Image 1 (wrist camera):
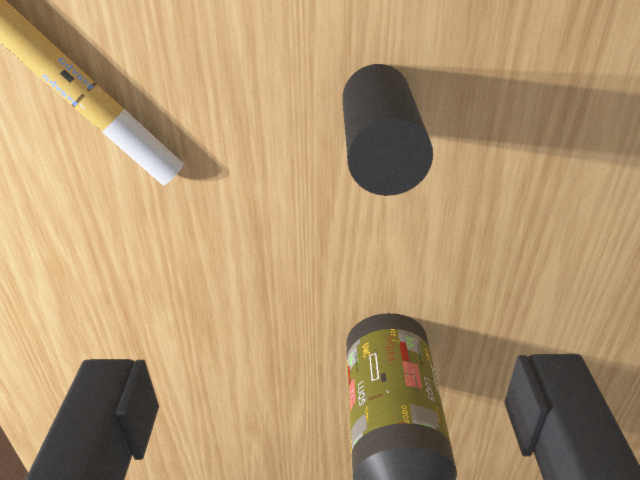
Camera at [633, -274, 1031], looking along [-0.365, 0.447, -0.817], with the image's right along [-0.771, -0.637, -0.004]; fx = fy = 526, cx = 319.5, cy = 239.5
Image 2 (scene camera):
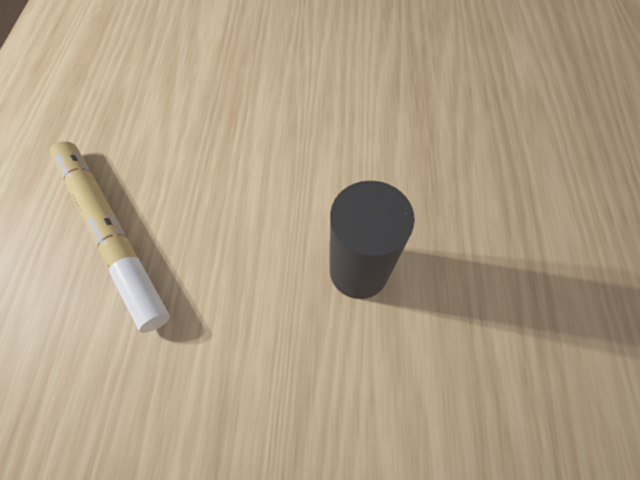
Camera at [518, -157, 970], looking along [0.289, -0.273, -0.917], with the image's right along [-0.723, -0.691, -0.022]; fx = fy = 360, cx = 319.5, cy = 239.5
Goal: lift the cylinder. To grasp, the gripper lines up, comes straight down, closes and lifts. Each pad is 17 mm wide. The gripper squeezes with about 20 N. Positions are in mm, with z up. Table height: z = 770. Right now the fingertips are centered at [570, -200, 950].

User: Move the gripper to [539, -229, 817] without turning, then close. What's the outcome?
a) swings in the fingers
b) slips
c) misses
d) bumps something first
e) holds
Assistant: e

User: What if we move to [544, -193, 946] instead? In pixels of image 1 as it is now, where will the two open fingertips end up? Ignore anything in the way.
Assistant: [227, 427] and [544, 424]

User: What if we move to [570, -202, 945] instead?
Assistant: [162, 362] and [510, 358]

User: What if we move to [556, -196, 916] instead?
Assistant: [215, 318] and [494, 314]
